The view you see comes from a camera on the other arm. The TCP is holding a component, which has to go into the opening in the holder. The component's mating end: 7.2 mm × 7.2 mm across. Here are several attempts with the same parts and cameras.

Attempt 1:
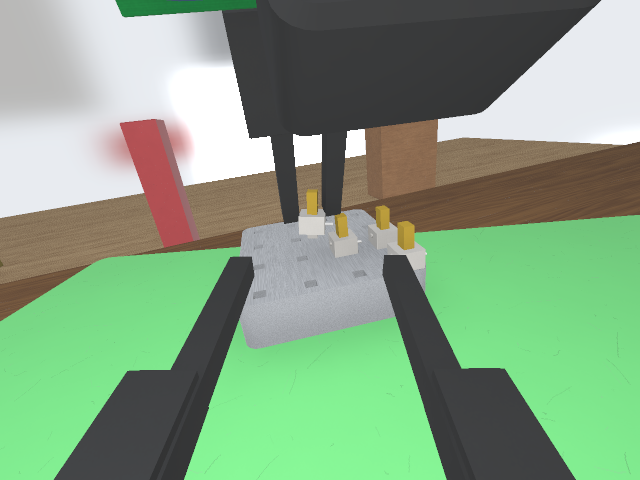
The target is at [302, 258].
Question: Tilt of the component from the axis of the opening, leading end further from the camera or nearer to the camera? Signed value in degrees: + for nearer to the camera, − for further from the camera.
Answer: +1
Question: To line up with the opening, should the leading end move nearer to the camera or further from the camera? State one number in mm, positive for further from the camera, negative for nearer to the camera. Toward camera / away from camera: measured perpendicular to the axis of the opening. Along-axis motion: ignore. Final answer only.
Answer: +1

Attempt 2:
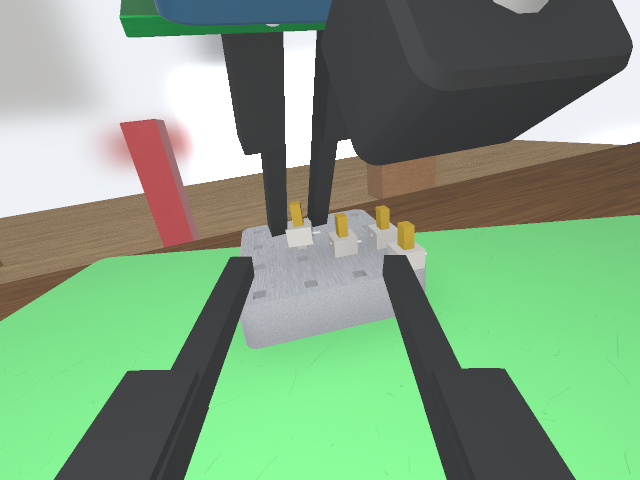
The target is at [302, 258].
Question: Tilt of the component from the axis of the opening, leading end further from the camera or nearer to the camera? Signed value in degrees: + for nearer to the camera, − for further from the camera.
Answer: +2
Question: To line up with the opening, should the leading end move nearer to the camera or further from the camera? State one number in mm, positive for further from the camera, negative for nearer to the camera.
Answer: +1

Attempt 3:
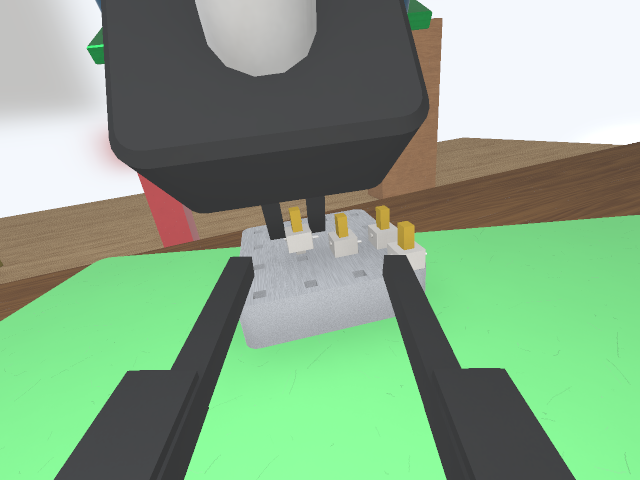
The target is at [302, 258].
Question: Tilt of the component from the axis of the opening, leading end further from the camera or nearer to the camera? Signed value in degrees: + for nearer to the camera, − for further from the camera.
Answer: 0
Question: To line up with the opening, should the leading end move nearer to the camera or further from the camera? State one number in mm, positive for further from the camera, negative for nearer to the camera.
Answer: 0

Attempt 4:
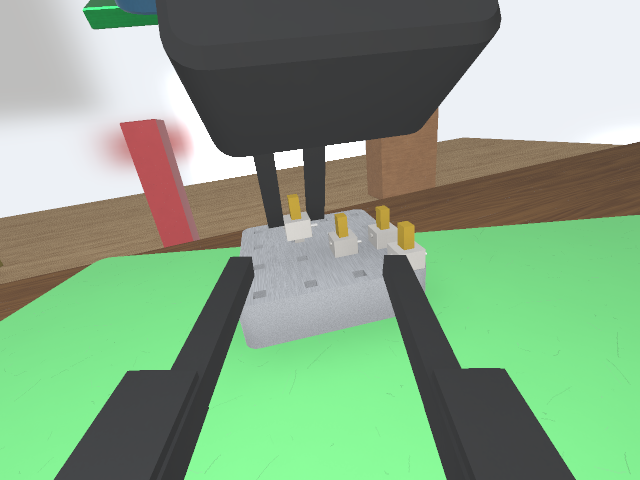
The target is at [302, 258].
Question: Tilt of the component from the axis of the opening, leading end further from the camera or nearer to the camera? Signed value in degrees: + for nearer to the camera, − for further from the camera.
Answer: 0
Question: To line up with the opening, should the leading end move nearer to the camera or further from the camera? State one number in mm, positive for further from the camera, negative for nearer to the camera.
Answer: 0

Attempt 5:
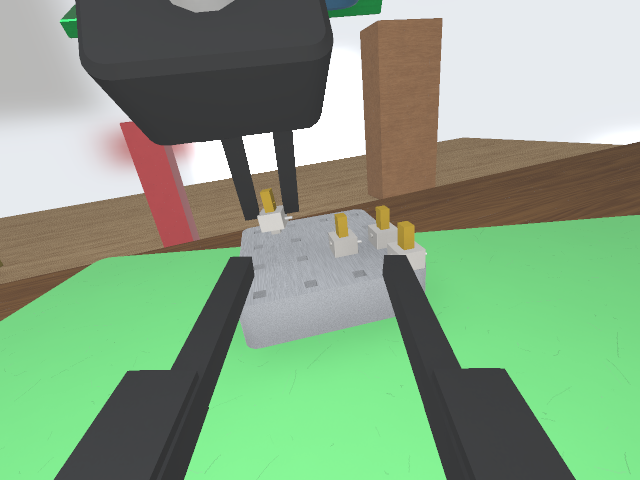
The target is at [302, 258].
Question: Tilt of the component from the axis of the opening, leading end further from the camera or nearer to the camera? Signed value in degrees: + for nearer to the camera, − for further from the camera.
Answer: +1
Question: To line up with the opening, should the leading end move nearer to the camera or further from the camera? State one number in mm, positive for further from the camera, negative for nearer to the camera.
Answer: -18

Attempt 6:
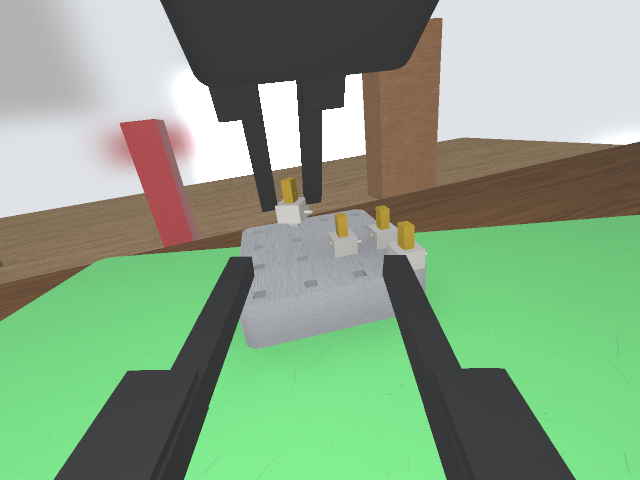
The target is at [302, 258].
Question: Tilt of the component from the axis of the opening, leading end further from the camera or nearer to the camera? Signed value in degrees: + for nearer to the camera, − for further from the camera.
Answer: -1
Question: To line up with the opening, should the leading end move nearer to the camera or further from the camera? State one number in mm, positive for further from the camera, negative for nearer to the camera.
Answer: -4

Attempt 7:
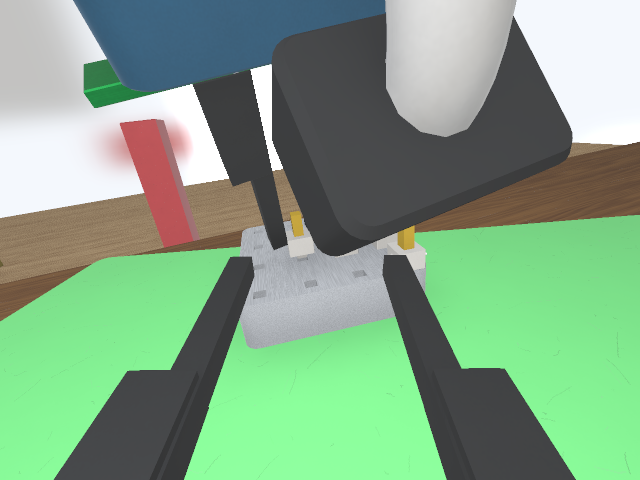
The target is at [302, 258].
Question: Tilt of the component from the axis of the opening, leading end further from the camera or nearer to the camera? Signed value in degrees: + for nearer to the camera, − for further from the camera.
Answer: 0
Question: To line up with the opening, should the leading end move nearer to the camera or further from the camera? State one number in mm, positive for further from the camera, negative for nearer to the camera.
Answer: 0

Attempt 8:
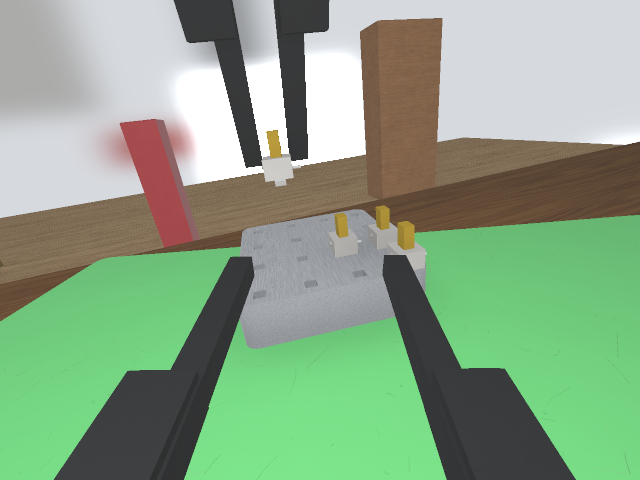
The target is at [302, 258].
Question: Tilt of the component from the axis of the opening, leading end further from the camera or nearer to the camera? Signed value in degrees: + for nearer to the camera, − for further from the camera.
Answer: 0
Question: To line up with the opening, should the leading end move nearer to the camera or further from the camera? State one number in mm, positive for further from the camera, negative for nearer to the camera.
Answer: +4
